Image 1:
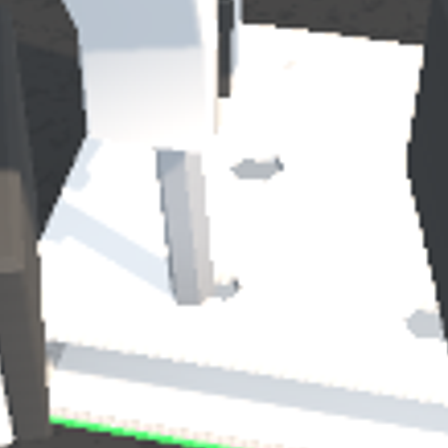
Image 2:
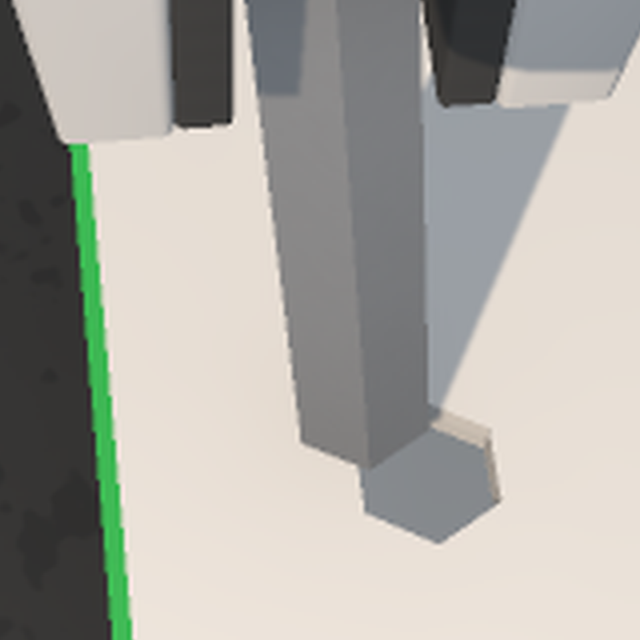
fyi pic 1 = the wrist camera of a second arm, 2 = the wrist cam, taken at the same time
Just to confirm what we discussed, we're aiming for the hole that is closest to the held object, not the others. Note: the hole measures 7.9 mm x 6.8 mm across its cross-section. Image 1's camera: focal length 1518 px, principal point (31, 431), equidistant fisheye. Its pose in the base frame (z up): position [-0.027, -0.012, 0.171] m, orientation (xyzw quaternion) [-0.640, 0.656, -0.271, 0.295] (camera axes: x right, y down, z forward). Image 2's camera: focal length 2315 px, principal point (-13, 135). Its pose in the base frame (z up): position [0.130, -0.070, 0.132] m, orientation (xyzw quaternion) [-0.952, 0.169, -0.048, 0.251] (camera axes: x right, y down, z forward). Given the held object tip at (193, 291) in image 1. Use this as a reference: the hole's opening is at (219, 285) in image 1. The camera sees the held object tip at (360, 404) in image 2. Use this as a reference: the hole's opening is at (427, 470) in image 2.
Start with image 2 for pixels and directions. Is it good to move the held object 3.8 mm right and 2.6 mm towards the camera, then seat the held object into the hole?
No. Swing the held object's rear end 5° right and 2° towards the camera, pivoting on its tip. Then make that move, and guide it straight in.
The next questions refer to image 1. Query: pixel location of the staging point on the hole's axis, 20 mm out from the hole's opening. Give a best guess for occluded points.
(221, 189)
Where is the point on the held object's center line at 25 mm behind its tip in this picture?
(180, 176)
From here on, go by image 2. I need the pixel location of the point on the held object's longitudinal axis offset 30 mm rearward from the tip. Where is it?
(335, 75)
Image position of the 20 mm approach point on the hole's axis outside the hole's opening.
(463, 300)
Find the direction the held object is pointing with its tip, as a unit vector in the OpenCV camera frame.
[0.17, 0.54, 0.83]
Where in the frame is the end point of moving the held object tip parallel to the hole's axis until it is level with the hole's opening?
(359, 407)
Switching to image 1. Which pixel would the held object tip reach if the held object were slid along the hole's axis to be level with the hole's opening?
(193, 293)
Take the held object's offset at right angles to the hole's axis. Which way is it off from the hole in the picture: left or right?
Left
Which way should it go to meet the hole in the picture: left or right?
Right
